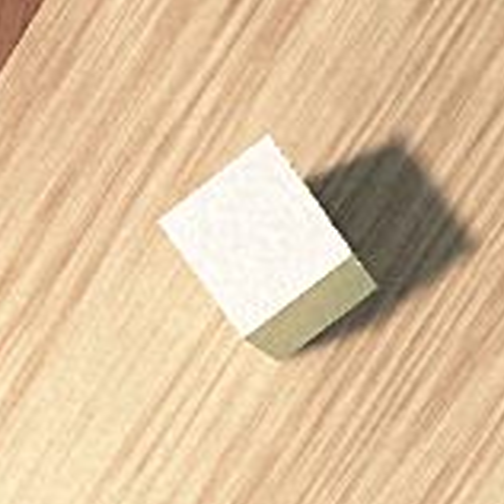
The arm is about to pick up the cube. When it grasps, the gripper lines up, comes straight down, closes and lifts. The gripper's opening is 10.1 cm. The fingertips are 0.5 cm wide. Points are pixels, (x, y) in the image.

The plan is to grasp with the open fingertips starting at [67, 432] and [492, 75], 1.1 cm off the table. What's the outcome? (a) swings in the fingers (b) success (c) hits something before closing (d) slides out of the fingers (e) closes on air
b
